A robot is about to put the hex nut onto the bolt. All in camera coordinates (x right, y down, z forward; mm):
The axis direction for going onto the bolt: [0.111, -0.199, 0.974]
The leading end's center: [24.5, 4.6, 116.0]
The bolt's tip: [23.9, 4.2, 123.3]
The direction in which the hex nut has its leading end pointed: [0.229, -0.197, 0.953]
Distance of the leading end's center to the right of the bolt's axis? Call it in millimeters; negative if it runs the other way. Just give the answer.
1.4
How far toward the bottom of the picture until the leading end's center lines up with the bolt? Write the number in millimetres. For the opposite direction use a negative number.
1.1
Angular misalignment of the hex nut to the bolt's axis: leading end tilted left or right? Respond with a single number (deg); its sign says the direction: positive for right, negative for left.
7
